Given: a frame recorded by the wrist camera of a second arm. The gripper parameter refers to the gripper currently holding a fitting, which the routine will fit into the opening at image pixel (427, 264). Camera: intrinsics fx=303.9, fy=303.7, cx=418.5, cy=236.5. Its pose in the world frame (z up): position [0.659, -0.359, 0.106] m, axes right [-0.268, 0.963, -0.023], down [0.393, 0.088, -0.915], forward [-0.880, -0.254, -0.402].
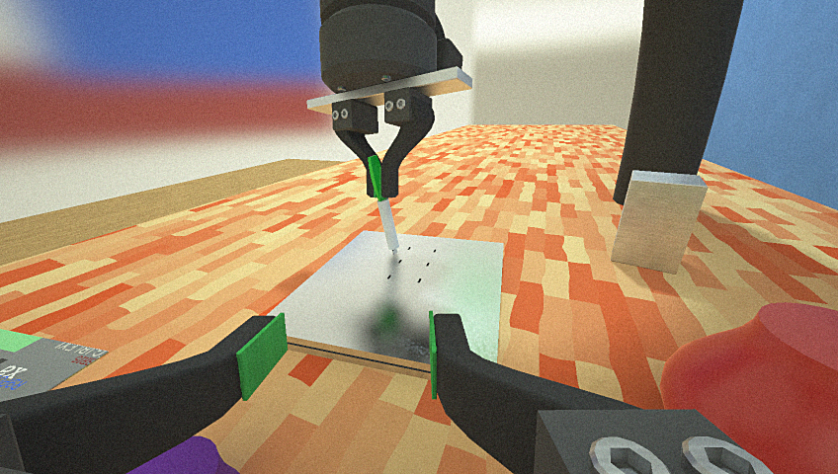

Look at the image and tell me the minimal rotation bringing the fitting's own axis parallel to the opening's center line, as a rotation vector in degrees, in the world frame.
[-8, -3, 0]

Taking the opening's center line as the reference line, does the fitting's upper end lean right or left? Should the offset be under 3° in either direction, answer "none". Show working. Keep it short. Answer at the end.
Tip at (395, 253)
50 mm back along its center line: (379, 185)
If it were straight, that would be at (391, 184)
The difference has a component of 11.9 px left
At about 1.56 px/mm, that's 11.9 / 1.56 = 7.6 mm
Its upper end leans asin(7.6 / 50) = 9° that way, so its tip points right
Answer: left

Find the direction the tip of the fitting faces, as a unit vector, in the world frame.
[-0.06, 0.14, -0.99]

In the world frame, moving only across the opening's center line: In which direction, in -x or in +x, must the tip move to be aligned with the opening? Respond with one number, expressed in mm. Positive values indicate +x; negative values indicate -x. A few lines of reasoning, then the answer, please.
Move right ≈ 21.9 mm, along [-0.31, 0.95, 0.00]
Move away from the camera ≈ -17.3 mm, along [-0.95, -0.31, 0.00]
x: 21.9 × -0.31 + -17.3 × -0.95 = 9.6 mm
Answer: 9.6

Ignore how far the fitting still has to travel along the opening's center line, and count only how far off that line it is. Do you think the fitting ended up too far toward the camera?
No

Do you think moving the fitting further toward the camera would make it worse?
No

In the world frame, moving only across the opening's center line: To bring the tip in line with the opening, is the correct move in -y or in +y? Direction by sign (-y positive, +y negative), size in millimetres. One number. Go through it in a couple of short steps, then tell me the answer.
Move right ≈ 21.9 mm, along [-0.31, 0.95, 0.00]
Move away from the camera ≈ -17.3 mm, along [-0.95, -0.31, 0.00]
y: 21.9 × 0.95 + -17.3 × -0.31 = 26.2 mm
Answer: -26.2

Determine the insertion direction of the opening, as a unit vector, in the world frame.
[0.00, 0.00, -1.00]
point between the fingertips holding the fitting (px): (382, 197)
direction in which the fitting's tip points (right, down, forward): [0.17, 0.89, 0.41]
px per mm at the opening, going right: 1.5
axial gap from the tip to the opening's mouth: 0.4 mm
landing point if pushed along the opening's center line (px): (395, 253)
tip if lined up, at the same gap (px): (427, 263)
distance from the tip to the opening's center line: 27.9 mm
